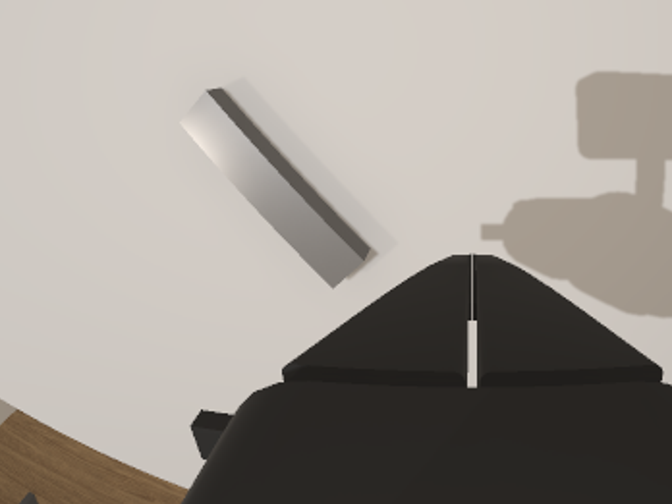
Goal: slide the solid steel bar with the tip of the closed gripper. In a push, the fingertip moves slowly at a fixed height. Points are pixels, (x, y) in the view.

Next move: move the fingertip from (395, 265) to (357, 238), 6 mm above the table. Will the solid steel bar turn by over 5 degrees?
No
